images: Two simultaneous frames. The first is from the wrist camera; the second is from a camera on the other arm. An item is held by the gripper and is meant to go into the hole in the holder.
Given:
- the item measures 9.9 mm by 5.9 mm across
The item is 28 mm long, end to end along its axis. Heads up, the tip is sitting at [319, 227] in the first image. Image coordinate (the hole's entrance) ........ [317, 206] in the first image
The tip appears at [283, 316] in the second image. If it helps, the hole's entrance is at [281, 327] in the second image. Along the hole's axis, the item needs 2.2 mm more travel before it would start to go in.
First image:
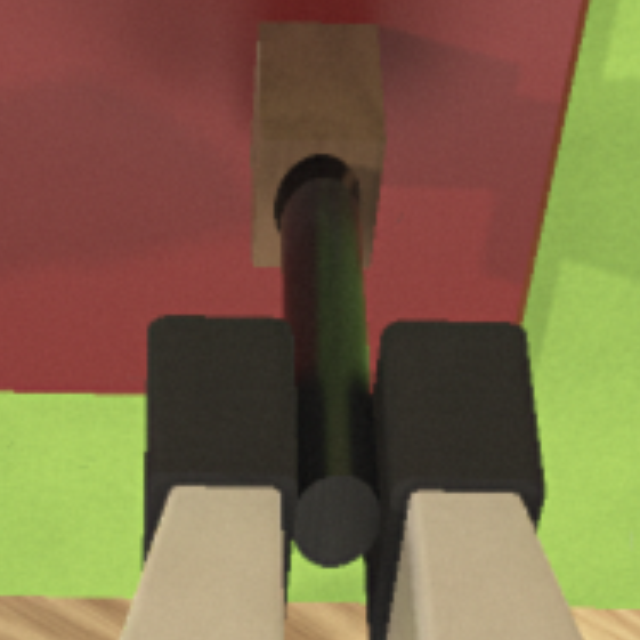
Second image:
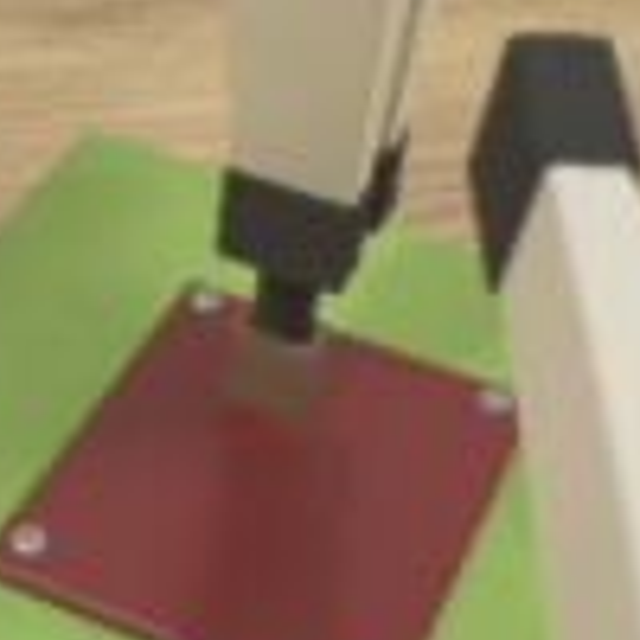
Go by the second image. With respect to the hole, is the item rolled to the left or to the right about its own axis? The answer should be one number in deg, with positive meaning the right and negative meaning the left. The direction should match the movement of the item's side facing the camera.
0.0

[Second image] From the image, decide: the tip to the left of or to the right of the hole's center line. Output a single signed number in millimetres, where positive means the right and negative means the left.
0.0

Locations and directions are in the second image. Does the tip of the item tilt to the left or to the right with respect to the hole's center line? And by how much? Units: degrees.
Right, 0.2 degrees
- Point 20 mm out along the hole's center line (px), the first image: [326, 410]
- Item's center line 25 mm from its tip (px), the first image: [333, 490]
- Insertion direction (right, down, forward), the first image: [0.02, -0.77, 0.64]
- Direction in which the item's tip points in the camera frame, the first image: [0.02, -0.77, 0.64]
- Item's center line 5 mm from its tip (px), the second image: [287, 289]
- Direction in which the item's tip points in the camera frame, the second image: [-0.02, 0.83, 0.56]
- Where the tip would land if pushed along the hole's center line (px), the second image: [281, 327]
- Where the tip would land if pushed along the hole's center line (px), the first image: [318, 206]
